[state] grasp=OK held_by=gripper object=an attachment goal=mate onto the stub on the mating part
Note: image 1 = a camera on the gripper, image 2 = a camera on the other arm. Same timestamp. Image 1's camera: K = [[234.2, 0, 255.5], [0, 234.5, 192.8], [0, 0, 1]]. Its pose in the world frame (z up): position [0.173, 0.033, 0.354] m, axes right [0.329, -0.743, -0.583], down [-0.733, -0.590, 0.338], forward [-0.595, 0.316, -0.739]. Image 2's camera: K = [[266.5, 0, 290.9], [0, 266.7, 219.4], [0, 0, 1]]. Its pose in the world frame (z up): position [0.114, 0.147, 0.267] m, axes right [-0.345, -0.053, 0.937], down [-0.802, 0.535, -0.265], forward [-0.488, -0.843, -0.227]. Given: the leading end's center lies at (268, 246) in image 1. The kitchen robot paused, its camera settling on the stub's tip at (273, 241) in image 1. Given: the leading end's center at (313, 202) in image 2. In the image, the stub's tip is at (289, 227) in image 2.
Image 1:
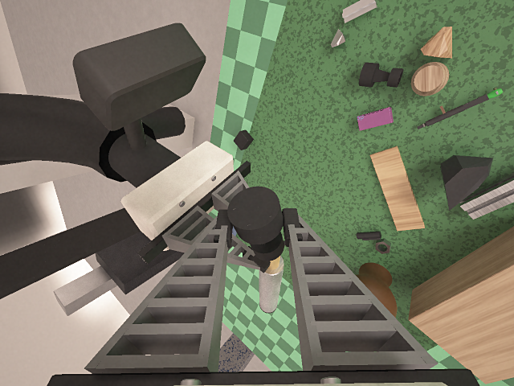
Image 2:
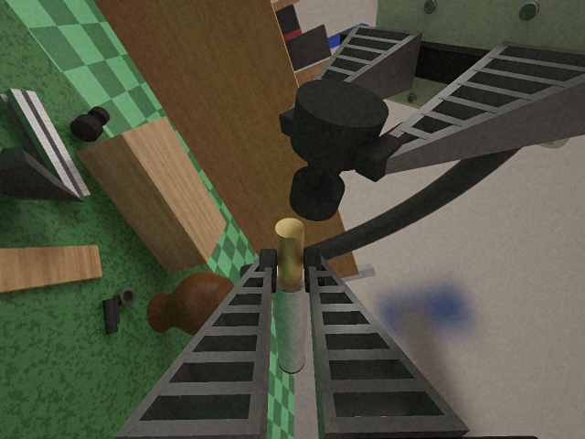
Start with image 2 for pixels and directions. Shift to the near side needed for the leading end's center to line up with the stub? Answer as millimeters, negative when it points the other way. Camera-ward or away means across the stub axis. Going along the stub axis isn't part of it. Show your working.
Image 2: leading end at (313, 202), stub at (289, 227)
Image 1: leading end at (268, 246), stub at (273, 241)
Let g be the gap along the axis, d the offset away from image 2's camera, and s the offset to the right in image 2
s ≈ 9.4 mm
In image 2 it looks 9.9 mm out along the axis: 0.73 g + 0.69 d - 0.04 s = 9.9
In image 1 it looks -2.9 mm out along the axis: 0.49 g - 0.49 d - 0.72 s = -2.9
Solving: g = 11.1 mm, d = 3.2 mm
Final answer: 3.2
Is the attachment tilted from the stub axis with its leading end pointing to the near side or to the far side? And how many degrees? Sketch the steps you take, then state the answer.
Leading end at (313, 202)
30 mm back along its center line: (332, 137)
If it were straight, that would be at (318, 129)
The difference has a component of 6.0 px to the near side
At about 1.34 px/mm, that's 6.0 / 1.34 = 4.5 mm
Its back end leans asin(4.5 / 30) = 9° that way, so its leading end points to the far side
Final answer: 9° to the far side
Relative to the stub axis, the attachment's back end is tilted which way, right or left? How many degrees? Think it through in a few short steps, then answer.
Leading end at (313, 202)
30 mm back along its center line: (332, 137)
If it were straight, that would be at (318, 129)
The difference has a component of 13.7 px right
At about 3.16 px/mm, that's 13.7 / 3.16 = 4.3 mm
Its back end leans asin(4.3 / 30) = 8° that way, so its leading end points left
Final answer: 8° right
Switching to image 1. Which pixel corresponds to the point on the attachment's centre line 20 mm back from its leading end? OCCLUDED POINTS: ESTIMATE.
(262, 229)
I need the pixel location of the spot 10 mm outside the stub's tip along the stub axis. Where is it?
(273, 234)
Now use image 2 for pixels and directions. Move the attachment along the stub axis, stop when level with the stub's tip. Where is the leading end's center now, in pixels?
(312, 222)
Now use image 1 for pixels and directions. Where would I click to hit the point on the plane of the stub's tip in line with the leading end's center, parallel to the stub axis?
(268, 254)
